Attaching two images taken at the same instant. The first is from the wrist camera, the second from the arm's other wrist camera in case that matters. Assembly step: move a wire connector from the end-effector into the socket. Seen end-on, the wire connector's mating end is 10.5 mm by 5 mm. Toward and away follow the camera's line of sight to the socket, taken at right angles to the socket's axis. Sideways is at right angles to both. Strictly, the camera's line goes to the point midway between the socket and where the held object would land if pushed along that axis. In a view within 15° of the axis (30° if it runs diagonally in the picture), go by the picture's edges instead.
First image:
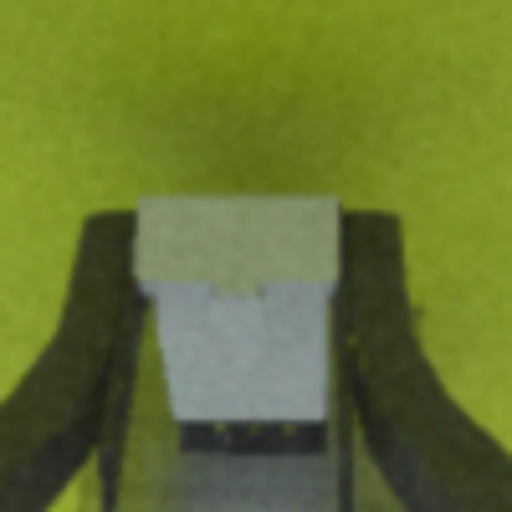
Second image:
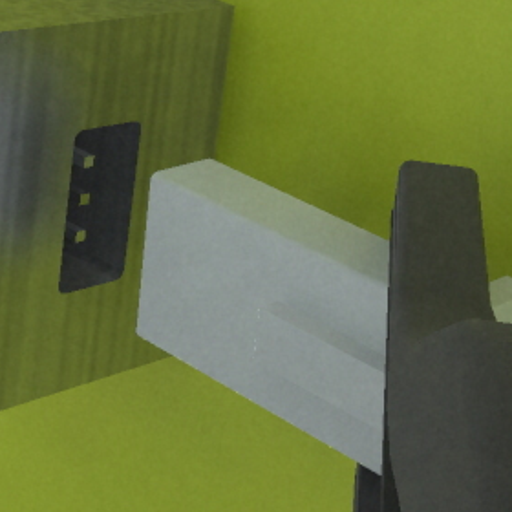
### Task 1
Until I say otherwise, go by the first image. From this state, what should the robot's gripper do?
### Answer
Twist the wire connector 2 deg clockwise, as seen from its back end. Then push it straight in.
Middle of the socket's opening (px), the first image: x=253, y=420
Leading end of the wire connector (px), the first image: x=250, y=387
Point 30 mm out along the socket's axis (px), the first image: x=238, y=244
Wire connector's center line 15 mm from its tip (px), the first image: x=243, y=300
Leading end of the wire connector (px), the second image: x=172, y=245
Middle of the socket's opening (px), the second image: x=100, y=207
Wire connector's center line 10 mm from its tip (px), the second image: x=291, y=307
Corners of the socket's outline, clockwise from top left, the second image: x=75, y=131, x=142, y=119, x=123, y=278, x=57, y=295
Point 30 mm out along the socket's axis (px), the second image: x=474, y=401
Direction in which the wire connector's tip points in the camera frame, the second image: [-0.75, -0.27, 0.60]
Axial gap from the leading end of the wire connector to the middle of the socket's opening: 6.8 mm
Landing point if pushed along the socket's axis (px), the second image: x=98, y=207
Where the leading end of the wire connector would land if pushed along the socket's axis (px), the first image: x=253, y=421
